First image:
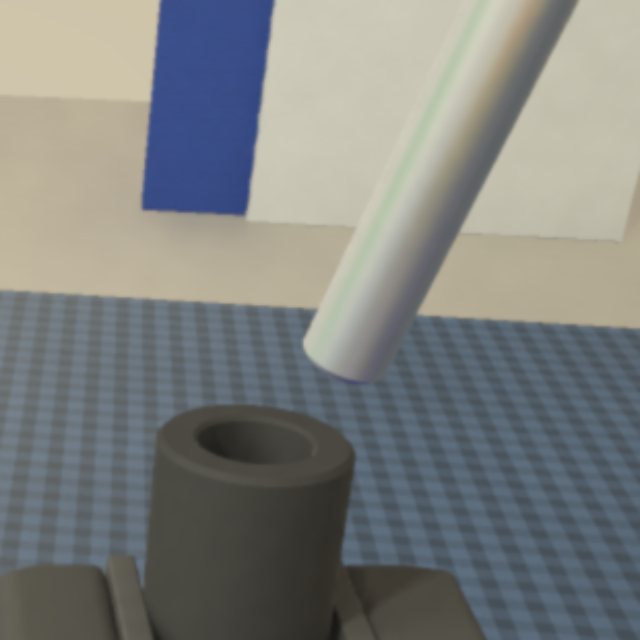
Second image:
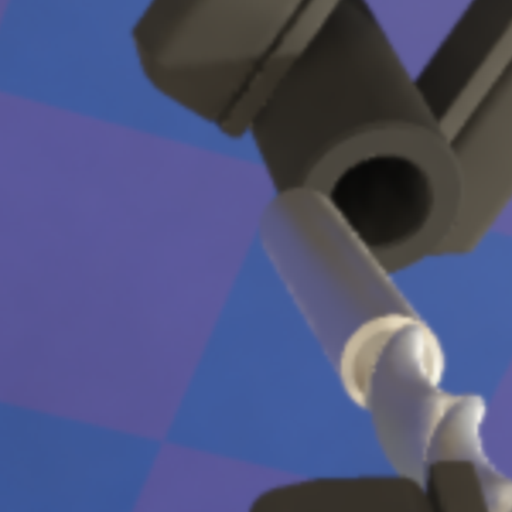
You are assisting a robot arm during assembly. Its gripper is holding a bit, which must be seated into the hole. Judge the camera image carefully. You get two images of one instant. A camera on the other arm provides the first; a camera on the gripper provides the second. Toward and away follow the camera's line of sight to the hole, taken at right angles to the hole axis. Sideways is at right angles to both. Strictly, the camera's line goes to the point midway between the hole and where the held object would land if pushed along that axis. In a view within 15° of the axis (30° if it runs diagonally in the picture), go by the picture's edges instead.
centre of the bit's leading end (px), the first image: (340, 364)
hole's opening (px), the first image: (255, 439)
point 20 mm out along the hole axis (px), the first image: (291, 128)
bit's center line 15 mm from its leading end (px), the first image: (443, 156)
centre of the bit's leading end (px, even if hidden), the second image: (298, 225)
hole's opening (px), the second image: (379, 202)
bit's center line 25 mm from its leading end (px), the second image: (359, 317)
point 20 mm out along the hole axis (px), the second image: (454, 351)
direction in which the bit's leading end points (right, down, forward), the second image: [-0.03, -0.26, 0.96]
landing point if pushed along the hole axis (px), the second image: (286, 199)
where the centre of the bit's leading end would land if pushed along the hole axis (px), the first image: (333, 418)
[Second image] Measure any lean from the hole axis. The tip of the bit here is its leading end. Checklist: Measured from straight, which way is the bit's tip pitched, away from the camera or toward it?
The tip is pitched 17° away from the camera.
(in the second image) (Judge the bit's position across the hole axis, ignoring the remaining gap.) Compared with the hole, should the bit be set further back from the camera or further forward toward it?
Further back
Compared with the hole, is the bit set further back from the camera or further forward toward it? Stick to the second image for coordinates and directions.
Further forward
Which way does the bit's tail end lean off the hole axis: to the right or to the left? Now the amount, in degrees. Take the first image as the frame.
16° right
